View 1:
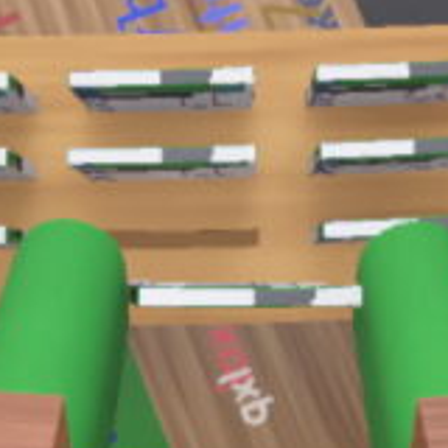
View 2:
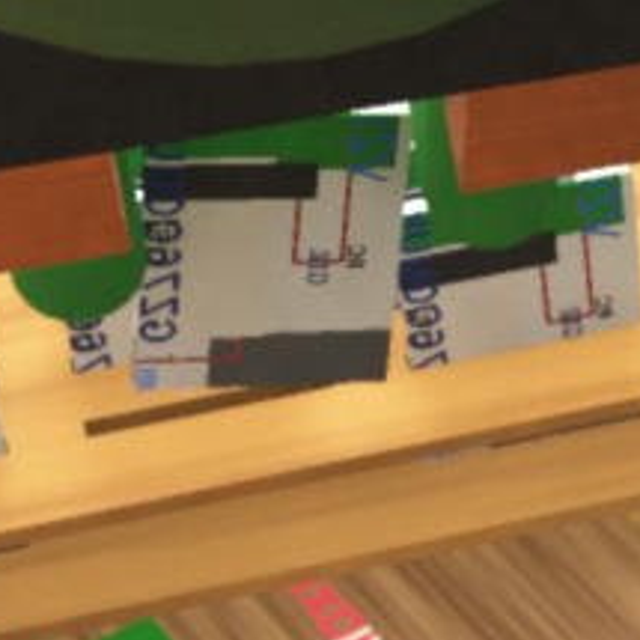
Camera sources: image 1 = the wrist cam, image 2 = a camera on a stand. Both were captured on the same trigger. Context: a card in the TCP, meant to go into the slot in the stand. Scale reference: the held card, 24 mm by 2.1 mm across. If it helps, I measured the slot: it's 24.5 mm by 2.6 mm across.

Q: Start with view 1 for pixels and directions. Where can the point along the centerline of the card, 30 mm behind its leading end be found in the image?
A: (249, 297)
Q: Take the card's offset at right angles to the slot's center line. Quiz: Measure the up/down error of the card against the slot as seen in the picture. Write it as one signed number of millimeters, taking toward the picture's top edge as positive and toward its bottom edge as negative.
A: -7.2 mm
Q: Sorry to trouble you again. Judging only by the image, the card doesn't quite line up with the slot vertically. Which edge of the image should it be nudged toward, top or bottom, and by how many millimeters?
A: Top, 7.2 mm
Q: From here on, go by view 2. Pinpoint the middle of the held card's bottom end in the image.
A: (260, 381)
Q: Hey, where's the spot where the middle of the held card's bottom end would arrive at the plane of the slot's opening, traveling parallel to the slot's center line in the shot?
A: (270, 440)
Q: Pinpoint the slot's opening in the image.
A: (209, 403)
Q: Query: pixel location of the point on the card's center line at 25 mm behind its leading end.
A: (276, 170)
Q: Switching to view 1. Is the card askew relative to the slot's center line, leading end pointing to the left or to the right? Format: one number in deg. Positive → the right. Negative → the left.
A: -11
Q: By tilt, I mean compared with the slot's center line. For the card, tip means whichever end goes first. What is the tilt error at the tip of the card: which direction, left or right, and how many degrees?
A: Left, 11°
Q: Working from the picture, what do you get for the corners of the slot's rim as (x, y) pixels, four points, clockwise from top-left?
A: (88, 231), (258, 228), (259, 246), (88, 249)
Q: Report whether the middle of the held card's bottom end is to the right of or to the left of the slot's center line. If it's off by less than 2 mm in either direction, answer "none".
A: right
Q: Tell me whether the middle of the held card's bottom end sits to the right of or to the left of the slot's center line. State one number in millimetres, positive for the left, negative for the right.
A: -5.0
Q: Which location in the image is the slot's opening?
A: (173, 239)
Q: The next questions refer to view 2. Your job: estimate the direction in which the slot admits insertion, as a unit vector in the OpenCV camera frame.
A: [0.00, 0.77, 0.64]
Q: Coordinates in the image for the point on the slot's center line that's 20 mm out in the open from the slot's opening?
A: (180, 245)
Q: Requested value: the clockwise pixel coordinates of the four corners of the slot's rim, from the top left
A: (82, 421), (330, 370), (335, 386), (86, 438)
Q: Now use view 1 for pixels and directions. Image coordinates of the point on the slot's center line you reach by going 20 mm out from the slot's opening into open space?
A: (162, 234)
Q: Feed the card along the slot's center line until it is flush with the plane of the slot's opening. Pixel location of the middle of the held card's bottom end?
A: (208, 289)
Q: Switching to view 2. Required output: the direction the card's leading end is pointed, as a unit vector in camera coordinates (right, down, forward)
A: [-0.18, 0.79, 0.59]
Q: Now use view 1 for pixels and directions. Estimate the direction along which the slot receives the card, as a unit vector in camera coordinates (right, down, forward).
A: [-0.01, 0.29, 0.96]
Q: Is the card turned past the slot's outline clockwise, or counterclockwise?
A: clockwise
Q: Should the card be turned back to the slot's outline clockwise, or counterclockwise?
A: counterclockwise
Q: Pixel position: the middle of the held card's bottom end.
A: (206, 290)
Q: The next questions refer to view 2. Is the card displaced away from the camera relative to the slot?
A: No
